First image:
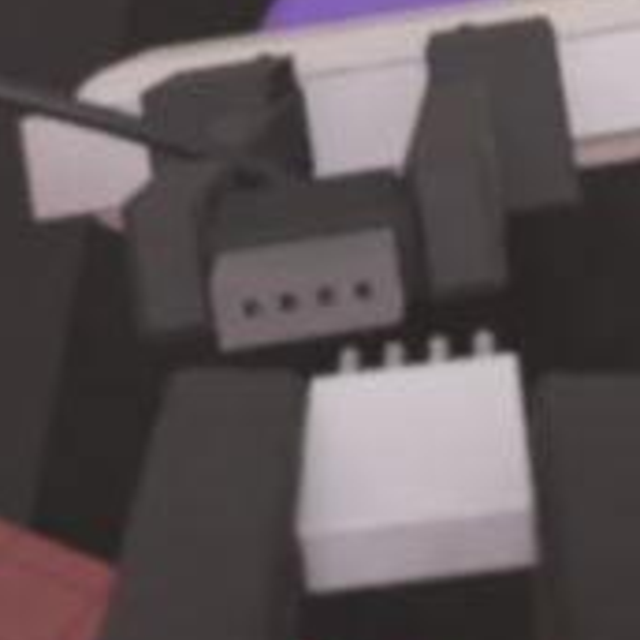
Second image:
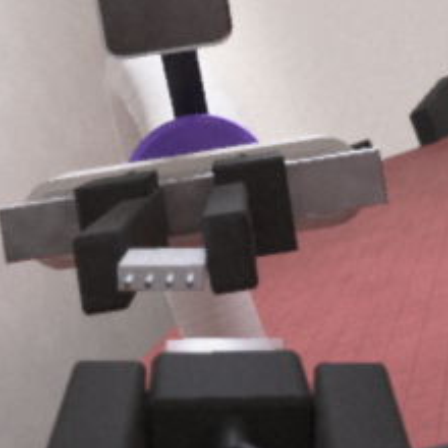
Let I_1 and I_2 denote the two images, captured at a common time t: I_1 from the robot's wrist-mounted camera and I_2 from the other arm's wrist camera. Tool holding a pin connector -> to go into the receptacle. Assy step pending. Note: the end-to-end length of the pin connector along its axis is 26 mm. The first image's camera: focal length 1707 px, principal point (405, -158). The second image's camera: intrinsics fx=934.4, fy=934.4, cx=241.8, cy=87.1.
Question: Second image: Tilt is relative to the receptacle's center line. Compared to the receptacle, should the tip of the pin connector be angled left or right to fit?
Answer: Right.
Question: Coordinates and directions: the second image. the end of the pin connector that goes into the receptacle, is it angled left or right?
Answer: left
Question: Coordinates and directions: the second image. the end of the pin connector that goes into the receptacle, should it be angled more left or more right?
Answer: right
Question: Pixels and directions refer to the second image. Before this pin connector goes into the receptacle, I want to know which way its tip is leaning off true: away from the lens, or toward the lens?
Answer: Toward the lens
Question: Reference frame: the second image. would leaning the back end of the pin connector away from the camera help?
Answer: no
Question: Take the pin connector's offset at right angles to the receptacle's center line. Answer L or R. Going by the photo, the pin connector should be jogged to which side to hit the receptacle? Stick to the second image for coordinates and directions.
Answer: R
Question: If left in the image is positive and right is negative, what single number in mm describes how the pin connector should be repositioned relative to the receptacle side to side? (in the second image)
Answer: -10.2 mm
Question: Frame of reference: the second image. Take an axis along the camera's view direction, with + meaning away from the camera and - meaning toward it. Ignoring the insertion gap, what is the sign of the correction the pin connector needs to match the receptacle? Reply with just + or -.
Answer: +
